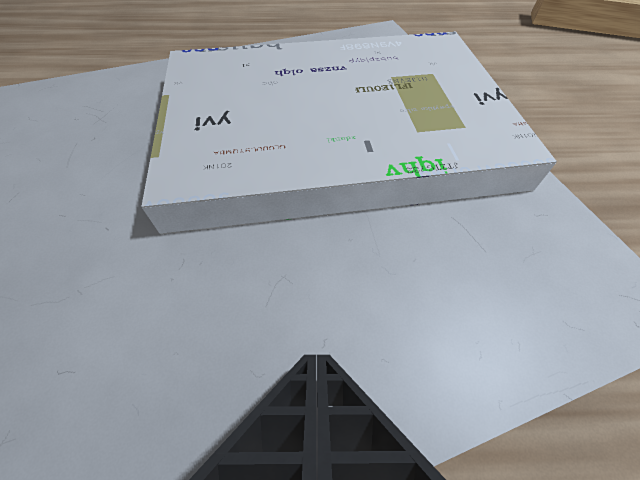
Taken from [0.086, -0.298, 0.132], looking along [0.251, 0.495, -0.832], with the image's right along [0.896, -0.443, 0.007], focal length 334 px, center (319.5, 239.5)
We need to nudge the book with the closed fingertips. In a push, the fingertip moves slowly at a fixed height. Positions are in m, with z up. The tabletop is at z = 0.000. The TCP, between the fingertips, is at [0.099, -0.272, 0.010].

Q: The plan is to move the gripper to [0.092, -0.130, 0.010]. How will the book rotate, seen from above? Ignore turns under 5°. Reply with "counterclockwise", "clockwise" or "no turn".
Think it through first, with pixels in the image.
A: The push goes from [316, 363] to [193, 132].
In the image, it goes mostly up.
The center of mass is at [334, 114].
The push's line passes left of the center of mass.
Pushing up, left of the center of mass, turns it clockwise.
Answer: clockwise
